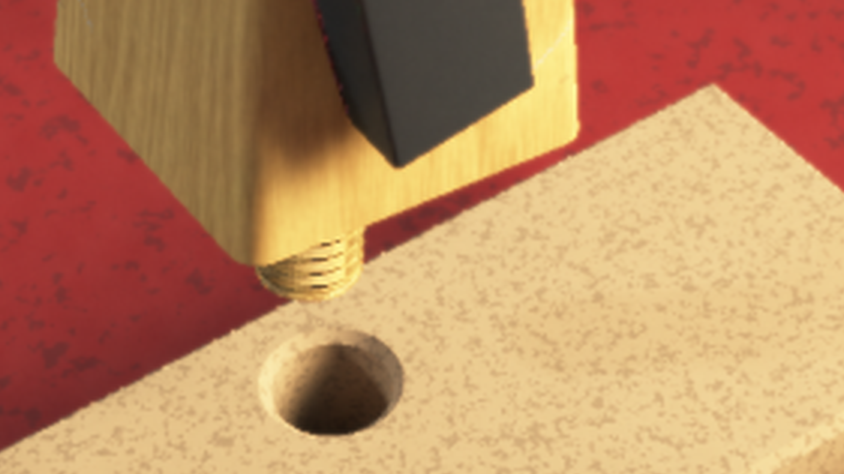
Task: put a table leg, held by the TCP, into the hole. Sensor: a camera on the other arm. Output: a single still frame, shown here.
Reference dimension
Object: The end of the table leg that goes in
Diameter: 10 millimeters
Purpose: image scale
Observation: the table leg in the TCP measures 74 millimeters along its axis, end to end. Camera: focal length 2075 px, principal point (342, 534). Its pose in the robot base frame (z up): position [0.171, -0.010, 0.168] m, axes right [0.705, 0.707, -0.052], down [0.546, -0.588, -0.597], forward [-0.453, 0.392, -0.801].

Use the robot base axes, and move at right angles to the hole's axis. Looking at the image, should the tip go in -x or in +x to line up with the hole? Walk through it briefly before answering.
Move right ≈ 1.2 mm, along [0.65, 0.76, 0.00]
Move away from the camera ≈ -4.0 mm, along [-0.76, 0.65, 0.00]
x: 1.2 × 0.65 + -4.0 × -0.76 = 3.8 mm
=> +x

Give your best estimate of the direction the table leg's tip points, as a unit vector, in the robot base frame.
[0.00, -0.11, -0.99]

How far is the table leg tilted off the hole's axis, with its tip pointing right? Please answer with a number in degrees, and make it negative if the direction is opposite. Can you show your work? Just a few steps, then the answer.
Tip at (308, 267)
20 mm back along its center line: (312, 86)
If it were straight, that would be at (292, 98)
The difference has a component of 21.1 px right
At about 12.09 px/mm, that's 21.1 / 12.09 = 1.7 mm
Its top leans asin(1.7 / 20) = 5° that way, so its tip points left
=> -5

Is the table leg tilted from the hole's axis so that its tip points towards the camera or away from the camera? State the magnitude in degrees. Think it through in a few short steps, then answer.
Tip at (308, 267)
20 mm back along its center line: (312, 86)
If it were straight, that would be at (292, 98)
The difference has a component of 11.3 px away from the camera
At about 8.12 px/mm, that's 11.3 / 8.12 = 1.4 mm
Its top leans asin(1.4 / 20) = 4° that way, so its tip points towards the camera
=> towards, 4 degrees

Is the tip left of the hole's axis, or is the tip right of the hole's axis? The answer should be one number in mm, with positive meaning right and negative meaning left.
-1.2

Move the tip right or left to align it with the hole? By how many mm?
right, 1.2 mm

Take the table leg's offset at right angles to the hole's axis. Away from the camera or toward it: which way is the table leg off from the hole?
away

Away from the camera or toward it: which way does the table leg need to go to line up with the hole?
toward

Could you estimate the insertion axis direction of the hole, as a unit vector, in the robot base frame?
[0.00, 0.00, -1.00]

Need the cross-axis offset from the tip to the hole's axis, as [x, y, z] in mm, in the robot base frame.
[3.8, -1.7, 0.0]

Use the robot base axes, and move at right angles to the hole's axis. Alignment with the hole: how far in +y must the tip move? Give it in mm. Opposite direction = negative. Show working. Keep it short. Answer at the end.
Move right ≈ 1.2 mm, along [0.65, 0.76, 0.00]
Move away from the camera ≈ -4.0 mm, along [-0.76, 0.65, 0.00]
y: 1.2 × 0.76 + -4.0 × 0.65 = -1.7 mm
=> -1.7
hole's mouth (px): (331, 381)
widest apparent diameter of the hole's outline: 122 px
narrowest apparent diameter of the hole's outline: 92 px
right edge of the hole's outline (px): (392, 376)
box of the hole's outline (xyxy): [270, 336, 392, 429]
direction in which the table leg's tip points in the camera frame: [-0.03, 0.66, 0.75]
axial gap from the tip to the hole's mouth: 11.3 mm
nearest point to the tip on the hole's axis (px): (324, 298)
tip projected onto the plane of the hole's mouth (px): (315, 351)
